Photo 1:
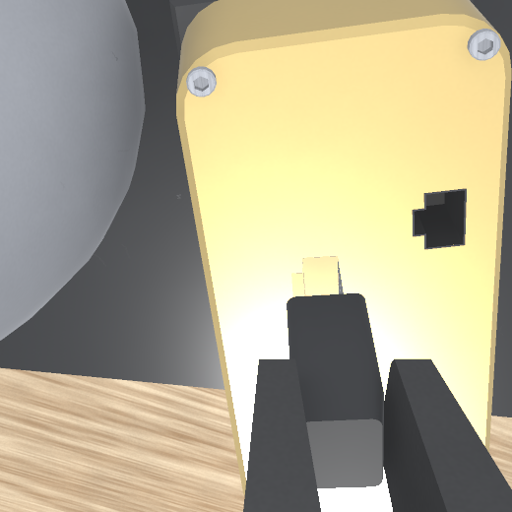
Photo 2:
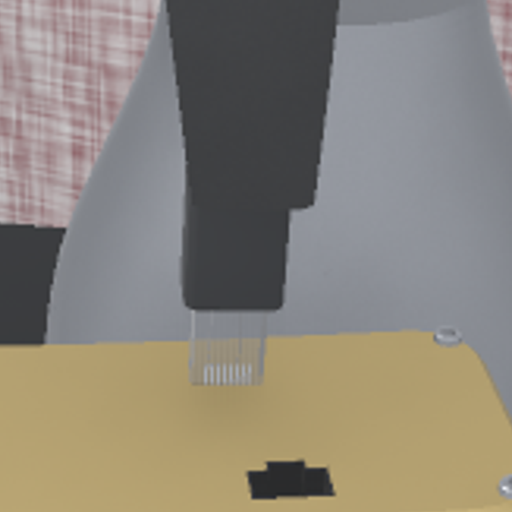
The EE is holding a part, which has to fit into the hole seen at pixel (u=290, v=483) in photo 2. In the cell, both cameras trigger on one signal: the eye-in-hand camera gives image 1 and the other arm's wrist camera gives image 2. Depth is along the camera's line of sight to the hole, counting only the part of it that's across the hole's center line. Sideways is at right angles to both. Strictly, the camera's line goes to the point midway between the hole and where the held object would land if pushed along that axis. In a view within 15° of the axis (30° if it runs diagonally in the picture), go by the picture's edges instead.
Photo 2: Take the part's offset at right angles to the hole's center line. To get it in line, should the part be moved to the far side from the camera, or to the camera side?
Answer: To the camera side, 23.1 mm.
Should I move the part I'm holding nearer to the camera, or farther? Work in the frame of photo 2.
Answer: I should move it nearer.
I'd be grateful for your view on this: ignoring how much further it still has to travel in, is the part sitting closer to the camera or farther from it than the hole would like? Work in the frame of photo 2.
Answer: farther
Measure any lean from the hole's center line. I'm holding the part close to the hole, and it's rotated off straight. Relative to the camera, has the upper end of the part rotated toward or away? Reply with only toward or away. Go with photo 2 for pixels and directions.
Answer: away
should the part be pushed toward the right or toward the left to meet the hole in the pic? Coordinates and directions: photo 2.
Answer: toward the right
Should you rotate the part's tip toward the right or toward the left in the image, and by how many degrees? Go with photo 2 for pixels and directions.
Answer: Toward the right, 2°
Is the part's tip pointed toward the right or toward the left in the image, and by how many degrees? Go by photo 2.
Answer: Toward the left, 2°
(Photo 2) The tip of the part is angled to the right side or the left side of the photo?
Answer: It is angled to the left side.
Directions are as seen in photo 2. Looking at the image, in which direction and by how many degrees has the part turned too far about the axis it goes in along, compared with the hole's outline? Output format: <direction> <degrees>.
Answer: clockwise 2
